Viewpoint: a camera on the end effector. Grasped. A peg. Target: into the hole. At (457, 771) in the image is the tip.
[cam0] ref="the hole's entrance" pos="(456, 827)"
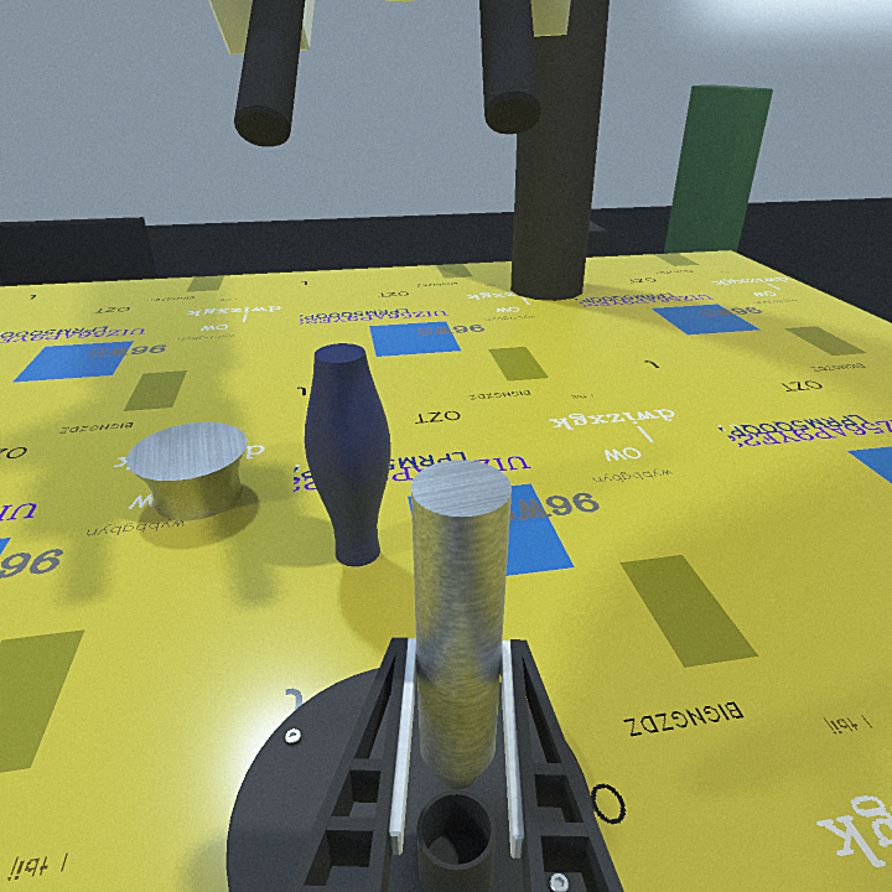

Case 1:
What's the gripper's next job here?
It's lined up and straight, so guide it straight in.
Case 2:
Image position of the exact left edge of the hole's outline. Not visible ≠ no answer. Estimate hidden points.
(421, 826)
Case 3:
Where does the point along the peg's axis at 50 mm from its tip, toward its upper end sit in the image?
(459, 614)
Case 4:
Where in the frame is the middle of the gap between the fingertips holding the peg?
(458, 648)
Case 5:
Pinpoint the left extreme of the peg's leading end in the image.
(437, 770)
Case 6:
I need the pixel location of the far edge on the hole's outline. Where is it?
(456, 794)
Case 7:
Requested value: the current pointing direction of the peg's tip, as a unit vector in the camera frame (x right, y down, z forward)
[0.00, 0.86, 0.51]
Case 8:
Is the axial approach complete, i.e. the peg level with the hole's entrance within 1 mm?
no
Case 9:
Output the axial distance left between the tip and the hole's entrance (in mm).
23.4 mm
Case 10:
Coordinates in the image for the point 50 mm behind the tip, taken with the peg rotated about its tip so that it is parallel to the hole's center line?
(459, 614)
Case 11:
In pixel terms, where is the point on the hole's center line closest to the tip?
(457, 771)
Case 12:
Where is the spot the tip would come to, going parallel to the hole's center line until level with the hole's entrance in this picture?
(456, 827)
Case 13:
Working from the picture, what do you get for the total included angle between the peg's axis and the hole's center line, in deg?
0 degrees
